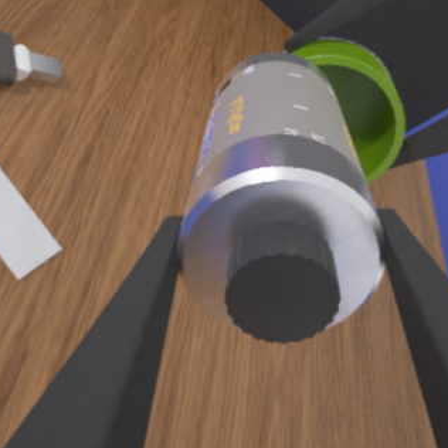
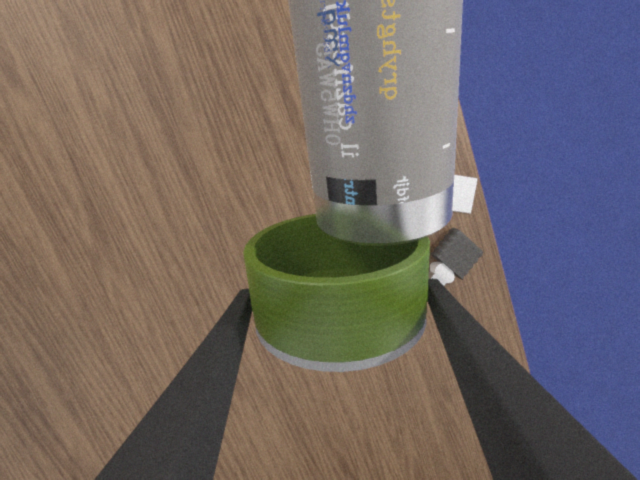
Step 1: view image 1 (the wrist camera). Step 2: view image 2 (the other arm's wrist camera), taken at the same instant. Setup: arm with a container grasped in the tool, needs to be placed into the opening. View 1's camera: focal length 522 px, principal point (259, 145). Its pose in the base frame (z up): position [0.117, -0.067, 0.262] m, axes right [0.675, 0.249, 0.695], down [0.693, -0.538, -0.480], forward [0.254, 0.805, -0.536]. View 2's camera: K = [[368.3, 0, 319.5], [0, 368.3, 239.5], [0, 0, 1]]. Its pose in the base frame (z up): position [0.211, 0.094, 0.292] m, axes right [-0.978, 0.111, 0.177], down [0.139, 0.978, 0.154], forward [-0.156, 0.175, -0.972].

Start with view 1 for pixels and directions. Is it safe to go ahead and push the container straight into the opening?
Not yet. Swing the container's back end 5° left, pivoting on its leading end. Shift the container 21 mm right and 8 mm to the far side. Then slide it straight in.
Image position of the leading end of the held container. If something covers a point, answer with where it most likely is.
(274, 110)
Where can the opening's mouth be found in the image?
(326, 130)
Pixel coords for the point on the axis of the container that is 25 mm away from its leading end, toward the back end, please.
(275, 135)
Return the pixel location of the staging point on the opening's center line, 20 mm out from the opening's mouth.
(327, 151)
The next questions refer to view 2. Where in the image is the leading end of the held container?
(382, 217)
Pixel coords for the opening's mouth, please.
(335, 239)
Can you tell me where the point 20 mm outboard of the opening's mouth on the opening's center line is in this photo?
(331, 182)
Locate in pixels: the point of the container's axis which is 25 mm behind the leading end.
(379, 151)
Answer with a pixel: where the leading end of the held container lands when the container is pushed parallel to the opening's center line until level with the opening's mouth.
(382, 222)
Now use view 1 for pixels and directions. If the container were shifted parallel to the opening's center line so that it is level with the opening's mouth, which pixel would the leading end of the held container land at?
(275, 108)
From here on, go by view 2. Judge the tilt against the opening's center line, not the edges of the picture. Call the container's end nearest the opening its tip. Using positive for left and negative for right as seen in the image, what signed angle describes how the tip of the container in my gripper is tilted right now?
-2°
